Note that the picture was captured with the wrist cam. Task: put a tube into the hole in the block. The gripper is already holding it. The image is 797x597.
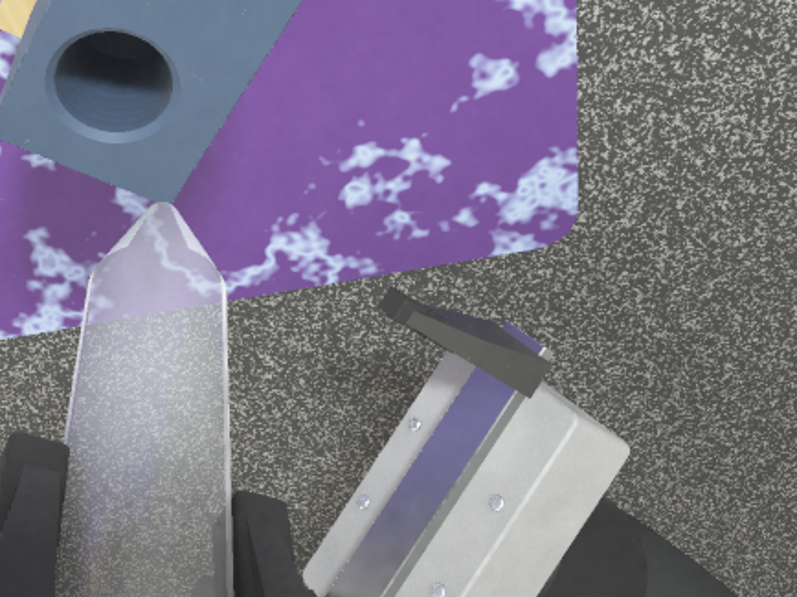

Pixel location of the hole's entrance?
(113, 87)
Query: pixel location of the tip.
(162, 214)
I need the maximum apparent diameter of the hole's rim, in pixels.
119 px
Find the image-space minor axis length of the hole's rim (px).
100 px
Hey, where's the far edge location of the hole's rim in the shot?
(108, 136)
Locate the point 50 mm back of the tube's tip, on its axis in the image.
(147, 440)
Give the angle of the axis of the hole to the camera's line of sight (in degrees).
32°
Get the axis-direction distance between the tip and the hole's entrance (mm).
36.7 mm
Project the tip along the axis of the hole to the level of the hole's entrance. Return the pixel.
(169, 108)
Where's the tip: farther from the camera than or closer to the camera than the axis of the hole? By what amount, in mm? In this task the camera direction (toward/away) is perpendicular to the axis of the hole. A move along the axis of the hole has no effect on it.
farther, 3.6 mm
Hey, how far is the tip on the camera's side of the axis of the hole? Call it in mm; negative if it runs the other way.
-3.6
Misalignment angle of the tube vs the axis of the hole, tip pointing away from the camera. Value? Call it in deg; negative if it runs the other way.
0
